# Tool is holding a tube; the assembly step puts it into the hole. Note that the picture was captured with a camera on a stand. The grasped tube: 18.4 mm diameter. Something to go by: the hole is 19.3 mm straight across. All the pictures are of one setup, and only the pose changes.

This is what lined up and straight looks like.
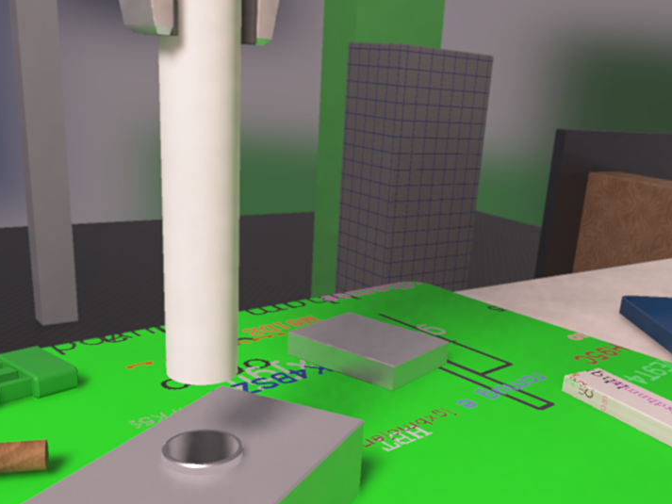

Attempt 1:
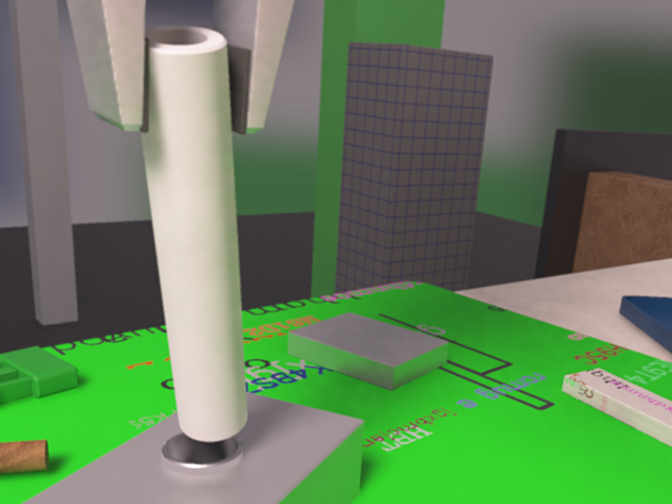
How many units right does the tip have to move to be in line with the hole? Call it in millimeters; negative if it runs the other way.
-3
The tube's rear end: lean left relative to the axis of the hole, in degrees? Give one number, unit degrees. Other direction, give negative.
+4
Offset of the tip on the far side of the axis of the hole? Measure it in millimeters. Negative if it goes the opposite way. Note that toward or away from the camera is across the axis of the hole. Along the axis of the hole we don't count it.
+1
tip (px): (213, 417)

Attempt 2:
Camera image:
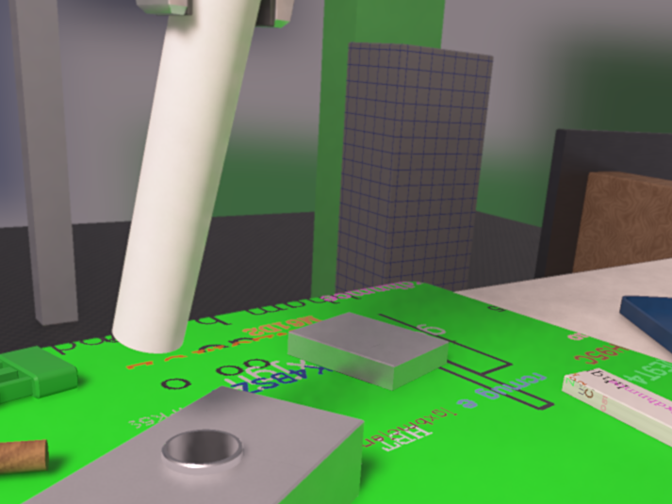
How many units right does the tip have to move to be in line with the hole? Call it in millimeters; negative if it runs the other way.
+14
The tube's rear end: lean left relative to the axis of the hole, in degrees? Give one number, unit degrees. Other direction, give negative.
-11
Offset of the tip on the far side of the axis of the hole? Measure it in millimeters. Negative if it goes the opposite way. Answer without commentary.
+10
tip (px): (148, 335)

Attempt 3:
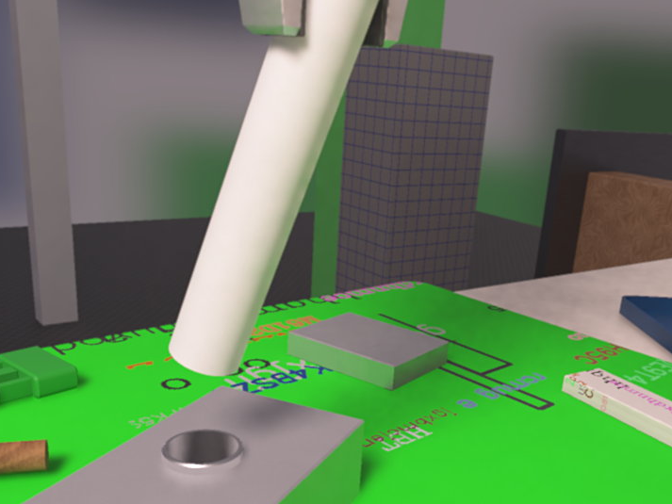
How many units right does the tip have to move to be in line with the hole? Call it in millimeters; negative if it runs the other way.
-1
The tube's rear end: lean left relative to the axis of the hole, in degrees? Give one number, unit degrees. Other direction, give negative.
-17
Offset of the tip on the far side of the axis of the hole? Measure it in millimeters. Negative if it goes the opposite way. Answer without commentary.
-5
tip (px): (204, 355)

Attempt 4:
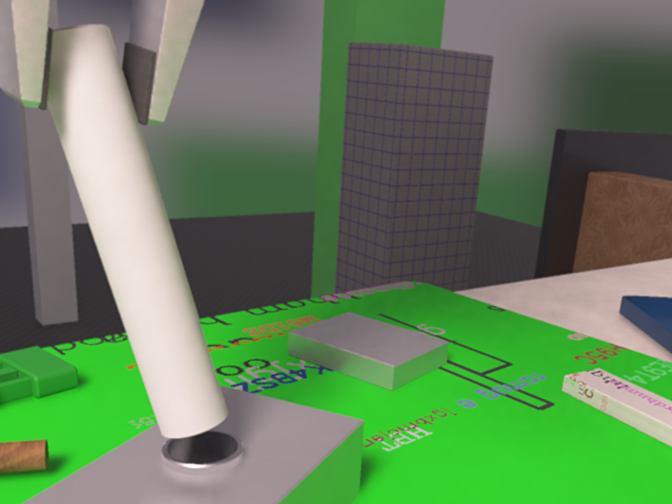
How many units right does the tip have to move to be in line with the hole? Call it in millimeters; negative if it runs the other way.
+2
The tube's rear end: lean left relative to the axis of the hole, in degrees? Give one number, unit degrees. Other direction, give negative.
+16
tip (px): (194, 422)

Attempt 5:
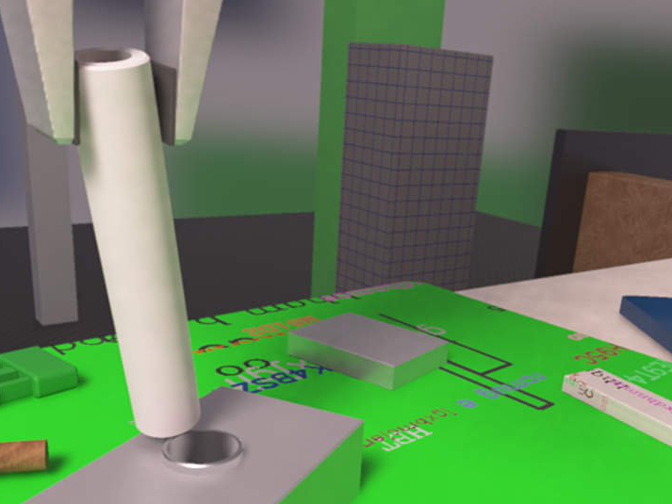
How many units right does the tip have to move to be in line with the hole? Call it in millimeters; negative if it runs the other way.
+9
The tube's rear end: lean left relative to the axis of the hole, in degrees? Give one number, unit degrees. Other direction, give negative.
+6
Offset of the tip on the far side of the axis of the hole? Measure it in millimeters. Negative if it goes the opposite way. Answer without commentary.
+15
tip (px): (168, 416)

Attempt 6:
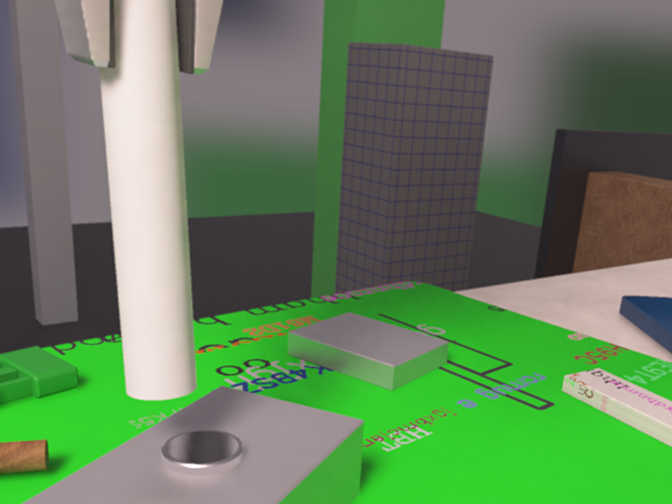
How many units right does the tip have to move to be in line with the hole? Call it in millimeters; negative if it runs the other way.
+11
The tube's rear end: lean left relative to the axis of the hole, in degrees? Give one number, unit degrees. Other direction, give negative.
+2
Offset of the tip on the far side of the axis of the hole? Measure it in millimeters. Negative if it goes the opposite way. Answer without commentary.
+5
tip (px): (162, 388)

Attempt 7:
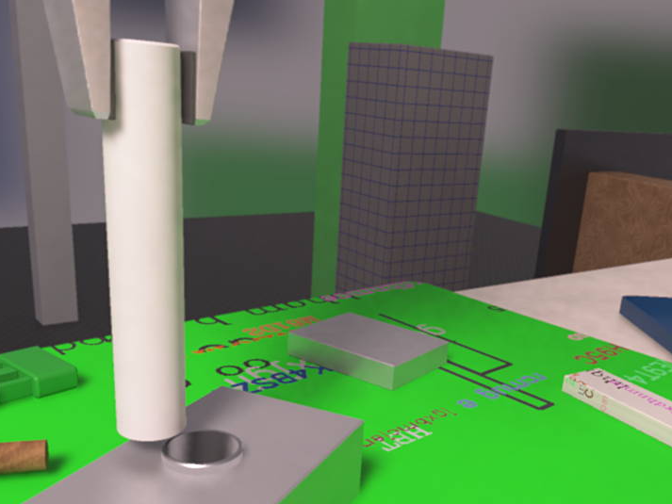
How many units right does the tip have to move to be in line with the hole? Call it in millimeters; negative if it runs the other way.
+14
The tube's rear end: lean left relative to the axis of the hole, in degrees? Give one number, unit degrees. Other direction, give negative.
0
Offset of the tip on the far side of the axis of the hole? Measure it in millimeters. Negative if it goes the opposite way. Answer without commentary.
+8
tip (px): (152, 425)
